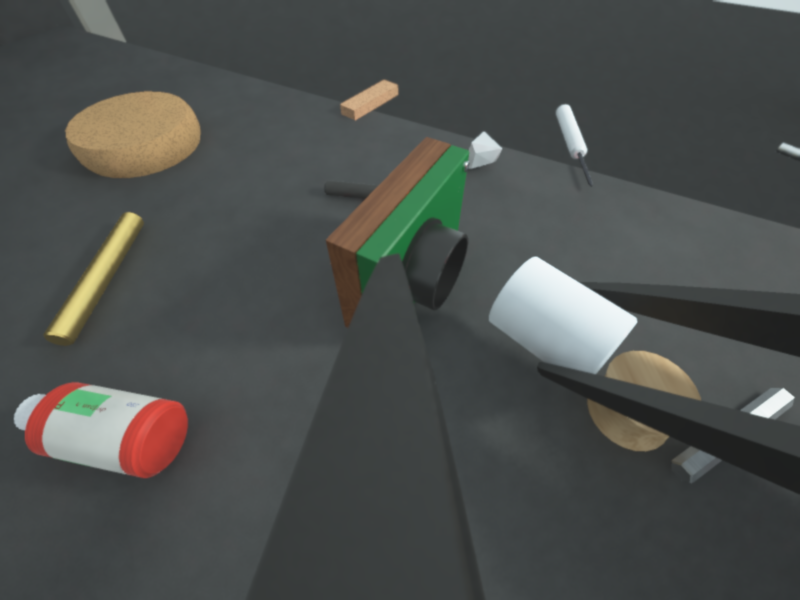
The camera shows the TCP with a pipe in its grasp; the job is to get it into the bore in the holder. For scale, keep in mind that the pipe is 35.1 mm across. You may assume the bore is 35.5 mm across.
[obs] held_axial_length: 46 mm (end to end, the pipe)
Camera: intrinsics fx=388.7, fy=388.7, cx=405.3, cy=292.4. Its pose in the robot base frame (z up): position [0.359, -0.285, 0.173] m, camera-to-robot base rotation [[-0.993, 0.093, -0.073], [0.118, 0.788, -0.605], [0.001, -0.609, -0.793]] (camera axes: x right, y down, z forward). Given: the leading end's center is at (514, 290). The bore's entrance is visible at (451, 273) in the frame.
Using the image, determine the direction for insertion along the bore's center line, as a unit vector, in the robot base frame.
[0.81, -0.59, 0.00]
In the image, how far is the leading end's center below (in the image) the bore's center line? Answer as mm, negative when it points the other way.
-3.5
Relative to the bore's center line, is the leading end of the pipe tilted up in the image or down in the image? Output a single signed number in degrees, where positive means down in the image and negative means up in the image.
-12
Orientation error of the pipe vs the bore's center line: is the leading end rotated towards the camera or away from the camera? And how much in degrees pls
Away, 11 degrees
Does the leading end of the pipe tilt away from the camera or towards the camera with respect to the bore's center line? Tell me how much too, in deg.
Away, 11 degrees
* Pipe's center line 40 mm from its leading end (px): (596, 346)
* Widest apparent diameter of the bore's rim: 75 px
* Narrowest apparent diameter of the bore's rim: 16 px
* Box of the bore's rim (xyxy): [434, 237, 467, 307]
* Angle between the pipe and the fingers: 22 degrees
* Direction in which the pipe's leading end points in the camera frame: [-0.70, -0.56, 0.44]
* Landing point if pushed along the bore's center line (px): (453, 266)
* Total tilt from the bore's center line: 16 degrees
